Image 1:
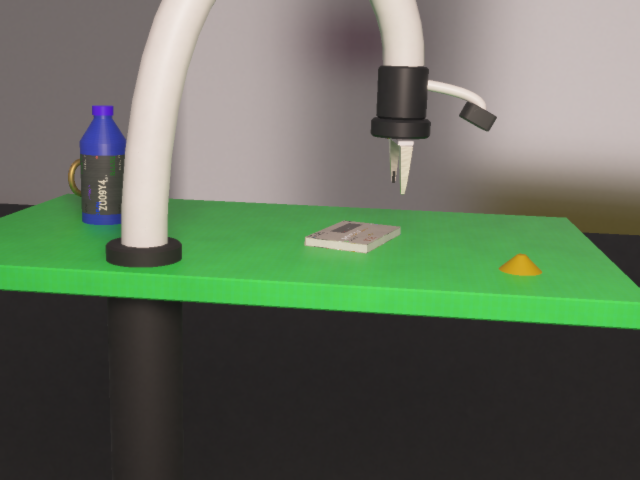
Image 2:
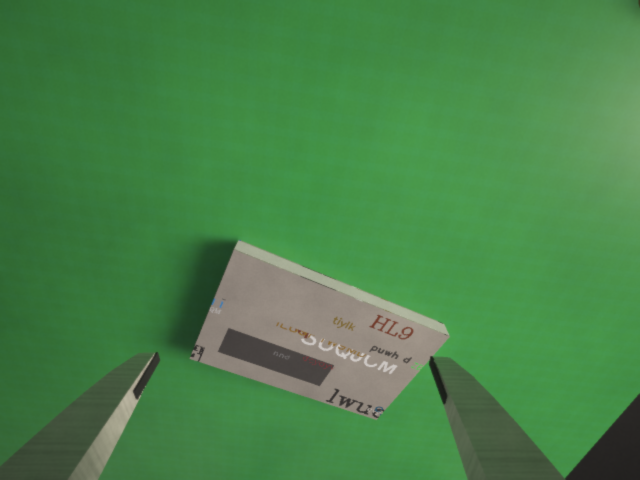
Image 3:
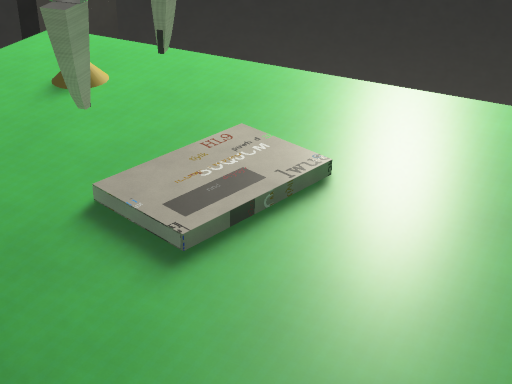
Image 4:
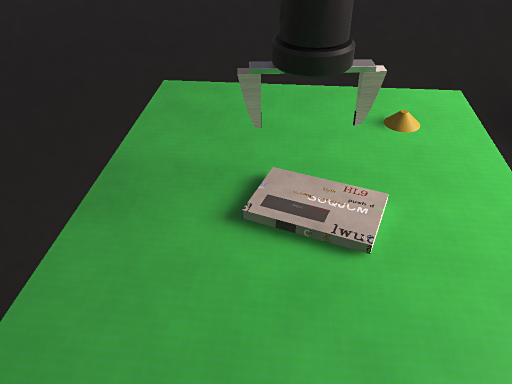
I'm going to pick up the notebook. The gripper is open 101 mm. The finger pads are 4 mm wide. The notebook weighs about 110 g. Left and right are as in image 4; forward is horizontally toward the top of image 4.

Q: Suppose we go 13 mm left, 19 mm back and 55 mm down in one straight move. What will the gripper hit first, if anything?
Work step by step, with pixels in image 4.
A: Path of the gripper's tip: (307, 126) to (295, 176)
Height above the table: 73 mm to 18 mm
Nothing is in the way.
Answer: Nothing
